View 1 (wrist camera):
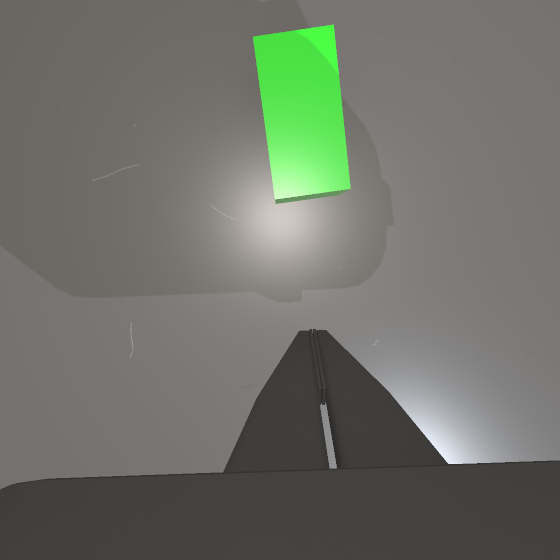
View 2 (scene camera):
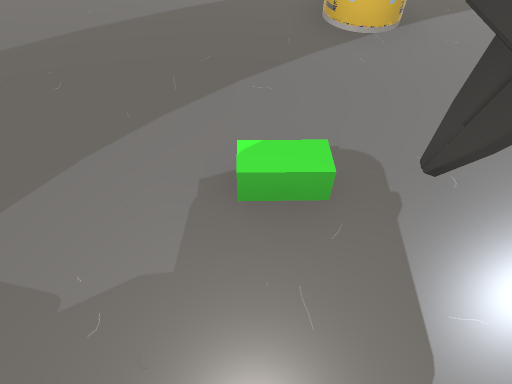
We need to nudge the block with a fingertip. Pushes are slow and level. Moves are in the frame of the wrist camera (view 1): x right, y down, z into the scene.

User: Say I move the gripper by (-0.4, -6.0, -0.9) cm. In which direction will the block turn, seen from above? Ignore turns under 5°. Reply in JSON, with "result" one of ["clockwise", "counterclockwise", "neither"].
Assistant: {"result": "neither"}

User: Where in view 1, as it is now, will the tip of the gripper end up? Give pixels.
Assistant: (302, 153)

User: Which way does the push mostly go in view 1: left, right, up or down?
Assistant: up

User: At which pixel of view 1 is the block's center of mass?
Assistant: (301, 125)
